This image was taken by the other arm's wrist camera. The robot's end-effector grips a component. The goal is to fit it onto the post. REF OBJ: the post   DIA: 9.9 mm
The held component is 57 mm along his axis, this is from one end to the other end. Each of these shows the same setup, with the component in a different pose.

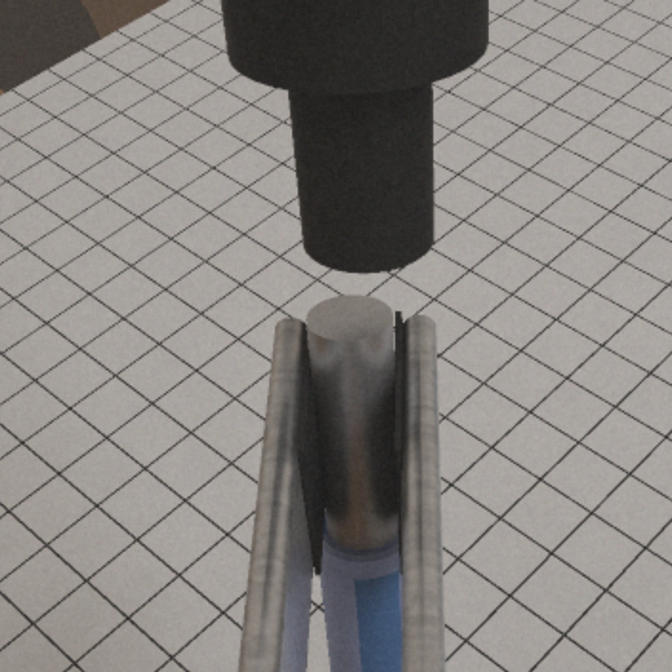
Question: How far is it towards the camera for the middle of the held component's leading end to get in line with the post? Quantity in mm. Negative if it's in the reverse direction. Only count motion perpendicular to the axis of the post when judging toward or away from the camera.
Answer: 2.9
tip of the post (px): (349, 317)

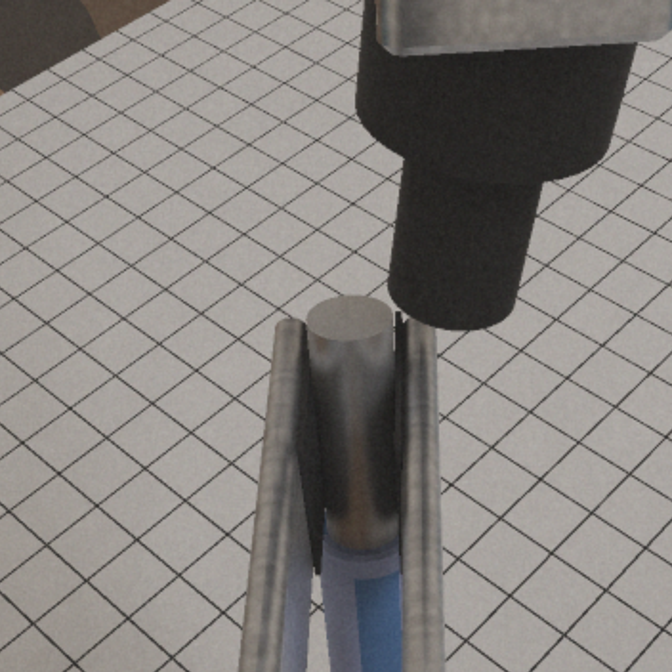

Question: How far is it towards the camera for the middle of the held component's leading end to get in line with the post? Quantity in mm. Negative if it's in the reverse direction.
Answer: 1.0
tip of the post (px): (349, 317)

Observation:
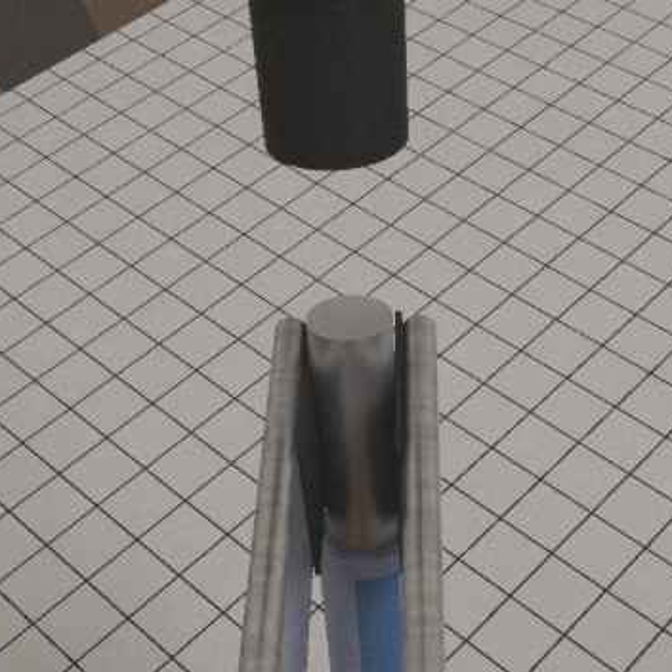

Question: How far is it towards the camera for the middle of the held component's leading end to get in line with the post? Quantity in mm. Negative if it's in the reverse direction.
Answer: 0.0
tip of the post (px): (349, 317)

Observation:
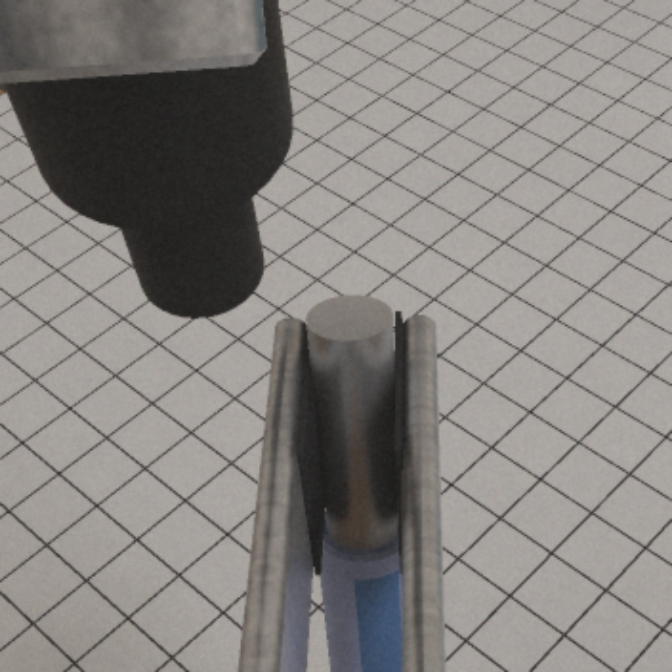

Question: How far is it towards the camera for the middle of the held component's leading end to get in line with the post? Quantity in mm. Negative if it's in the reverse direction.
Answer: 8.2
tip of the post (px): (349, 317)

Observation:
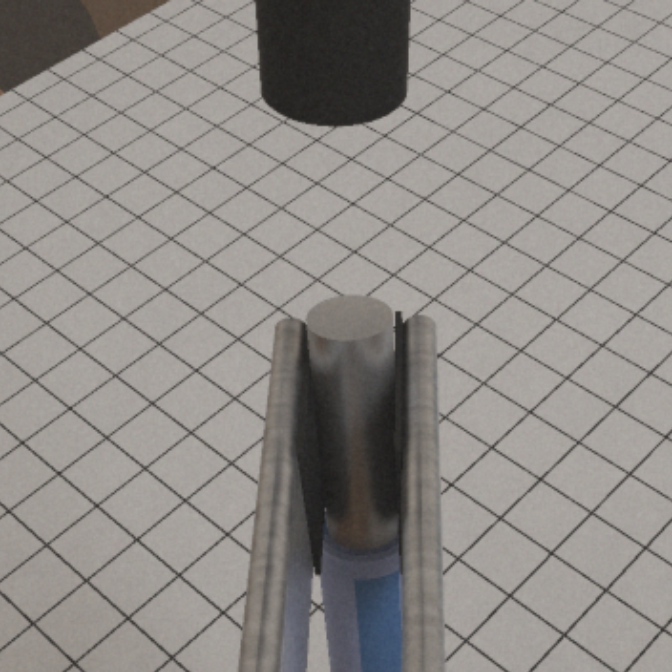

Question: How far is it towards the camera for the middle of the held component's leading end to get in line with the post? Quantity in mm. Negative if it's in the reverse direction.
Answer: 1.6
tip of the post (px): (349, 317)

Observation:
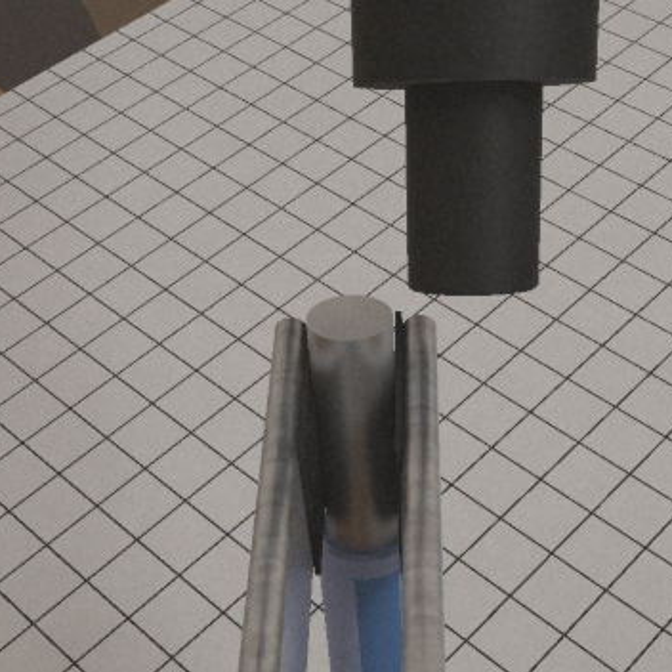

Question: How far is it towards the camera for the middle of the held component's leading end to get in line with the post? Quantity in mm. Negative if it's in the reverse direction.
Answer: 0.7
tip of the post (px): (349, 317)
